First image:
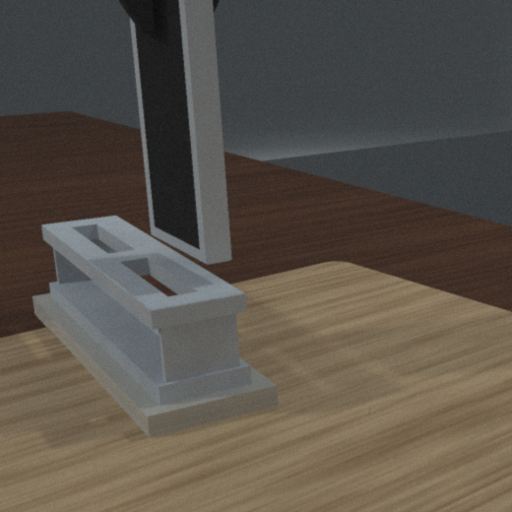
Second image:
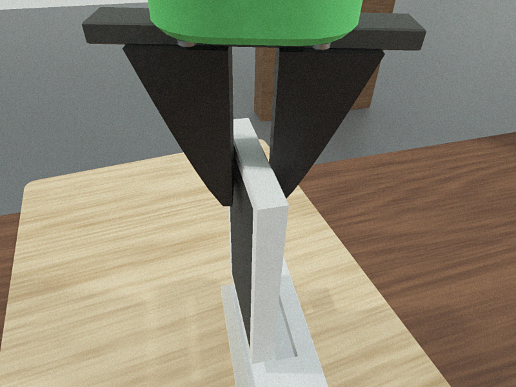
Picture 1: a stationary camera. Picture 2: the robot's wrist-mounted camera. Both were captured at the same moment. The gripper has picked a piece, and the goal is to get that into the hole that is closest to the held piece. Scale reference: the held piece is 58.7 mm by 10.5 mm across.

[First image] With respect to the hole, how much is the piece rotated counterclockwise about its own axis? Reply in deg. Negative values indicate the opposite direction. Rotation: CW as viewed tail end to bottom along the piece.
2
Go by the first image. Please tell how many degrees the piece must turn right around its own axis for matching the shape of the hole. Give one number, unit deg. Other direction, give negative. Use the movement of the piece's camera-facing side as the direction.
-2
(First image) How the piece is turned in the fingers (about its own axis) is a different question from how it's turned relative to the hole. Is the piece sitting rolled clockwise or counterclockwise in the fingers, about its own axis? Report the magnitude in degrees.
14 deg counterclockwise
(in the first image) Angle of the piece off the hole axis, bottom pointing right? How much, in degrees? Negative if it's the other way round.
0
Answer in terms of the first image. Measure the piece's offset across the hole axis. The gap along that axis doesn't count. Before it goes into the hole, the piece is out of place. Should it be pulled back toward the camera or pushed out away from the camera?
Pulled back
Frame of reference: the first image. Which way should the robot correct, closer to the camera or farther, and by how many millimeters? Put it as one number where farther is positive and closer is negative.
-8.8 mm
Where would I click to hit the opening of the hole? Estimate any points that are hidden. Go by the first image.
[157, 275]
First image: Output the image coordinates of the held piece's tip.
[189, 247]
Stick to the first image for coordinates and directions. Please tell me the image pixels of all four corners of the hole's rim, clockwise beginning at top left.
[119, 261], [147, 257], [198, 291], [168, 296]
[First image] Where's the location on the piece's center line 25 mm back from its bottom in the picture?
[184, 187]
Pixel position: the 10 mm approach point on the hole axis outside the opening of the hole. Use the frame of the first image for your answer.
[154, 251]
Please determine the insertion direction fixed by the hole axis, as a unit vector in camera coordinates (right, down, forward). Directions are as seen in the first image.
[0.00, 0.95, 0.30]
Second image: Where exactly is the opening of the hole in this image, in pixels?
[273, 309]
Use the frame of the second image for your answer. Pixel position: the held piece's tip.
[249, 311]
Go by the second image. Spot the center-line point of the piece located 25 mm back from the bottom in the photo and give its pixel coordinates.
[249, 284]
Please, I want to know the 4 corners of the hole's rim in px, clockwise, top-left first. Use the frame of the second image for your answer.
[254, 270], [271, 268], [297, 356], [276, 360]
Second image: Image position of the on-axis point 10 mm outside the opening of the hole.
[274, 299]
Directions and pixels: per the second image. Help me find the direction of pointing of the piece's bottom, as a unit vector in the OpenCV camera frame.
[-0.01, 0.77, 0.64]
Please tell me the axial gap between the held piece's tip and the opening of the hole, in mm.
8.3
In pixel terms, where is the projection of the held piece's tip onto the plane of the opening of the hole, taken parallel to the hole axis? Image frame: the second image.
[249, 320]
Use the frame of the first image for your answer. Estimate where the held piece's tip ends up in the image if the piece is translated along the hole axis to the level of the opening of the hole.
[191, 267]
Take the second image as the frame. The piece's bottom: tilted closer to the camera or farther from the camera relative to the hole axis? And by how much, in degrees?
0 deg
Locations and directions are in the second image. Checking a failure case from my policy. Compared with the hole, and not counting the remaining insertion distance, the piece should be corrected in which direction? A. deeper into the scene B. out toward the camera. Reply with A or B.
A
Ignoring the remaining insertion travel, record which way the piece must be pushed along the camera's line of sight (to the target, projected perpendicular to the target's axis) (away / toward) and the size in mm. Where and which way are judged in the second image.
Away, 8.1 mm
